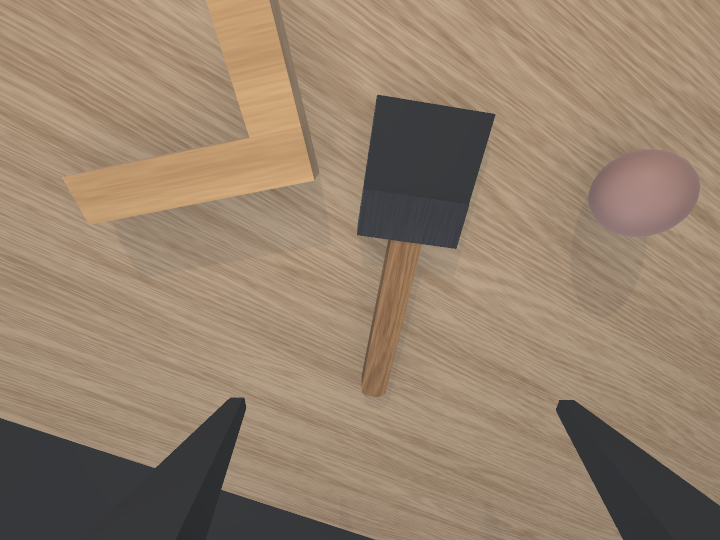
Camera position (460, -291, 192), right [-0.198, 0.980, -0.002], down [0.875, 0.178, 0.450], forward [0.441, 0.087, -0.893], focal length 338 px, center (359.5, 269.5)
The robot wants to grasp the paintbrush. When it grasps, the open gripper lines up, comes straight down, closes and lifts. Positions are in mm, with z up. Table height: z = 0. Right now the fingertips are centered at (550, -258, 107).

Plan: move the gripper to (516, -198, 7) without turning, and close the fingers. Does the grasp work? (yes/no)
no

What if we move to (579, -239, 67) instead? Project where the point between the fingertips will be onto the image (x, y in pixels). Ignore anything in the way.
(416, 384)

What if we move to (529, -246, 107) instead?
(456, 361)

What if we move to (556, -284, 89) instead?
(330, 366)

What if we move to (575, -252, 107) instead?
(400, 451)
